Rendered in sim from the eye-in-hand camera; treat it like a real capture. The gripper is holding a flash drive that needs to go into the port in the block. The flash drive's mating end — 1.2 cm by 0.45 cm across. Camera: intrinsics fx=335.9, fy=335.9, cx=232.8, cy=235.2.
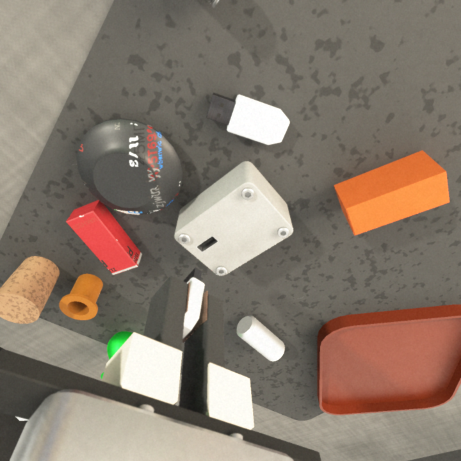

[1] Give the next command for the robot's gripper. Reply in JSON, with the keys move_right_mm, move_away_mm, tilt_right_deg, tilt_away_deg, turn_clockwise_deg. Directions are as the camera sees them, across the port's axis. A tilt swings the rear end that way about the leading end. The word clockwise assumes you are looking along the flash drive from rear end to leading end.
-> {"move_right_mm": 6.1, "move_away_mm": -6.1, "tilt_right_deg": 3, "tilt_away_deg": 6, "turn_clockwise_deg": 13}
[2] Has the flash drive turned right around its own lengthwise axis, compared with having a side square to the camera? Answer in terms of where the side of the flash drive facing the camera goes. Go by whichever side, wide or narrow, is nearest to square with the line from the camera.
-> Yes
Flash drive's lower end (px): [192, 276]
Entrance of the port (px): [207, 244]
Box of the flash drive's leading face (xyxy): [183, 266, 202, 284]
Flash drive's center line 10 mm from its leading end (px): [190, 288]
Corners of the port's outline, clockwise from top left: [196, 246], [212, 236], [218, 241], [202, 252]
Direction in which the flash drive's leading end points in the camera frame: [0.03, -0.52, 0.86]
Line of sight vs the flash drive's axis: 39 degrees
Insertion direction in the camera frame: [0.00, -0.61, 0.80]
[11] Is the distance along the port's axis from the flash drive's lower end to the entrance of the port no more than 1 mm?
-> No
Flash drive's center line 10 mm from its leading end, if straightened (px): [190, 289]
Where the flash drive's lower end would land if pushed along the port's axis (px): [195, 251]
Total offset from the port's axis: 8.6 mm
